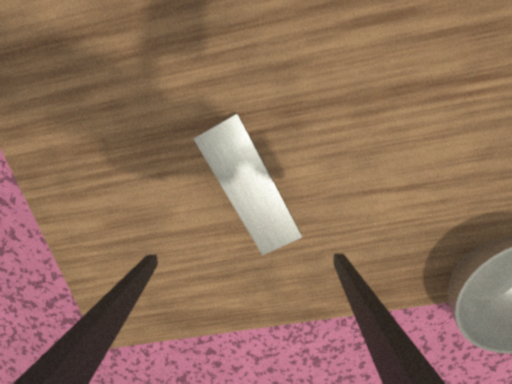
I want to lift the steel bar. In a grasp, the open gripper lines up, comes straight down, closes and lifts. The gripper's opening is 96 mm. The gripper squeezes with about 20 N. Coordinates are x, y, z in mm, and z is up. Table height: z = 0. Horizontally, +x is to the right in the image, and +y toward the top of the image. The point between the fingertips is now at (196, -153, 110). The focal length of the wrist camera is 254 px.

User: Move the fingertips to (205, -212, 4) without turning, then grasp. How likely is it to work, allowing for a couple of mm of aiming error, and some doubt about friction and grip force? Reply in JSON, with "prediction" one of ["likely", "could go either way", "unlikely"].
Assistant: {"prediction": "unlikely"}

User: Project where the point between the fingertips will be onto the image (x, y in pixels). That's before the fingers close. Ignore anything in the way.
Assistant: (261, 251)

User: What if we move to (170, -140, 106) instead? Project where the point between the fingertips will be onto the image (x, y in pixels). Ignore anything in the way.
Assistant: (197, 233)

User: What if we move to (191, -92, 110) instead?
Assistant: (233, 145)
